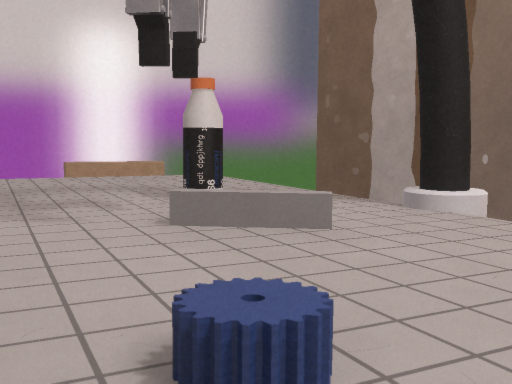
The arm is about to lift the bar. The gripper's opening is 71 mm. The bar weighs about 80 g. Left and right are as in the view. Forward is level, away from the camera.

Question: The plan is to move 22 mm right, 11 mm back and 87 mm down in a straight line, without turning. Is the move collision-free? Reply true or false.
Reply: true
